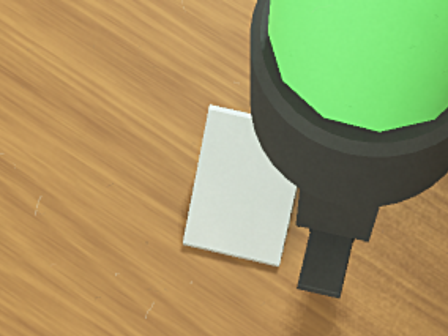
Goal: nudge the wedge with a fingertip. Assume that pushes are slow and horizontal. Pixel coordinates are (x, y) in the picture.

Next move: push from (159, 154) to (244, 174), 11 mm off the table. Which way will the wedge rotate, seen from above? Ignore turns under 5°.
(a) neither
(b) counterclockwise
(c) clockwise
a
